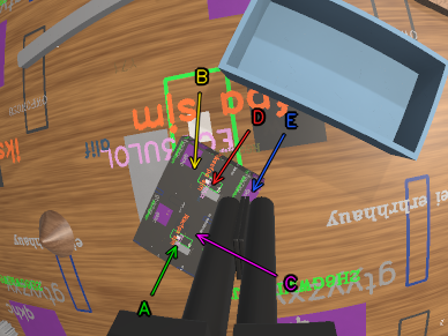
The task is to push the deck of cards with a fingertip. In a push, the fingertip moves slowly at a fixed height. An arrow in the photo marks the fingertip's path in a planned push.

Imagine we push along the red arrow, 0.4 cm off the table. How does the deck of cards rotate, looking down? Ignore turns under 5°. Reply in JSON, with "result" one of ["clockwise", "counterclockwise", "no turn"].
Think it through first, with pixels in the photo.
The push goes from [248, 131] to [213, 183].
In the photo, it goes mostly down.
The center of mass is at [195, 211].
The push's line passes through the center of mass.
Pushing down, through the center of mass, slides it with almost no turn.
Answer: {"result": "no turn"}
